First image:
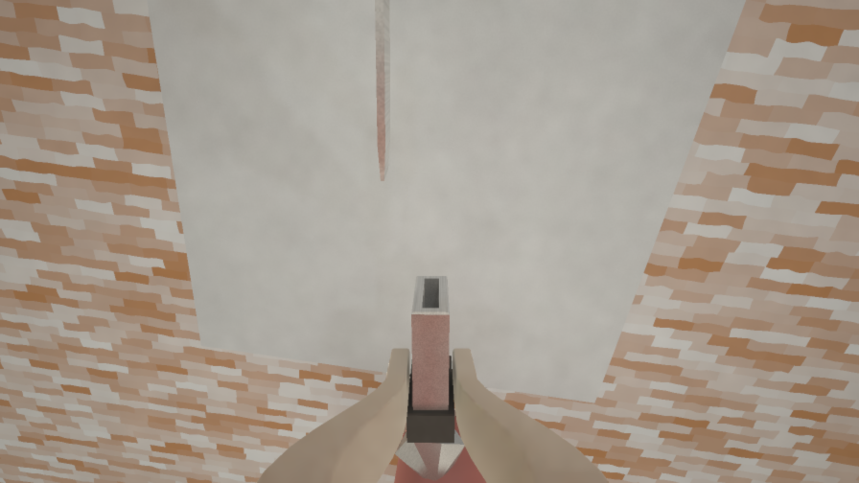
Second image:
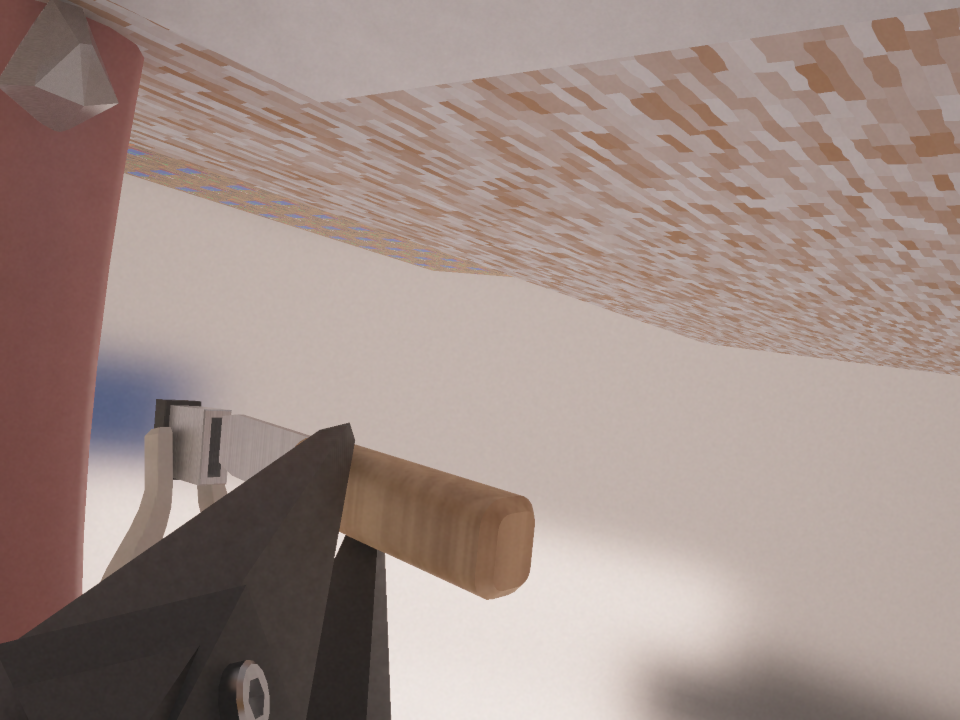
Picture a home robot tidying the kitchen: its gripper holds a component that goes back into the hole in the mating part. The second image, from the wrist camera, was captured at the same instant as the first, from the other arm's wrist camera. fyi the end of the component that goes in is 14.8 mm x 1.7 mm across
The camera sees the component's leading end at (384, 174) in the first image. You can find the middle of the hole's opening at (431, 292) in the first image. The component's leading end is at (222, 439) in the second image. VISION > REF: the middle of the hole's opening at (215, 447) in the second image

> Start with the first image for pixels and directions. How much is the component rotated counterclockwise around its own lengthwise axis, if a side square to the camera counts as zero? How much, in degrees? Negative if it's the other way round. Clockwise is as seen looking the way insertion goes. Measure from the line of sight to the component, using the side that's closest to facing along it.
-5

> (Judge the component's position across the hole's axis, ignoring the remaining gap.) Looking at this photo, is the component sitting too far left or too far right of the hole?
It's sitting too far left.

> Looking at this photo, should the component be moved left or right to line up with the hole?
It should be moved right.

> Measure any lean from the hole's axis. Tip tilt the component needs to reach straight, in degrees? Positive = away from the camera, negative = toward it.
-6°

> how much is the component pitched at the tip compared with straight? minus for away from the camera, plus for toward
-6°

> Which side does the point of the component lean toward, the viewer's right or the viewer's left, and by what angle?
The viewer's left, 2°

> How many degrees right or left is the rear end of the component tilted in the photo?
2° right.

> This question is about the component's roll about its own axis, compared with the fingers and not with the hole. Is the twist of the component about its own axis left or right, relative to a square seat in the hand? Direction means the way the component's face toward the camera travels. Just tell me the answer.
left

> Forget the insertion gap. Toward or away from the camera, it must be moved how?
Toward the camera

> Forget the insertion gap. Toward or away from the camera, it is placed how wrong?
Too far away from the camera
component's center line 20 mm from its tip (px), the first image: (383, 82)
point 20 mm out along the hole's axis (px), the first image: (431, 211)
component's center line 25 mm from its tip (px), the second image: (273, 458)
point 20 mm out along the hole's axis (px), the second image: (247, 453)
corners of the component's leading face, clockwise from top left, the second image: (222, 416), (225, 416), (221, 461), (218, 462)
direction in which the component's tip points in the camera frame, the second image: [-0.70, -0.10, 0.71]
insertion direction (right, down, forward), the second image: [-0.68, 0.00, 0.73]
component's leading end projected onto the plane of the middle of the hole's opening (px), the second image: (179, 431)
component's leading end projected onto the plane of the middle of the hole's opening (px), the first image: (388, 284)

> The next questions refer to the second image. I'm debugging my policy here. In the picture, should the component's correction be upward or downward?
Downward

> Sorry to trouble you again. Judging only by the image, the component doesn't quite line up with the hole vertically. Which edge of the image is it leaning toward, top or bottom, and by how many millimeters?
Top, 2.4 mm
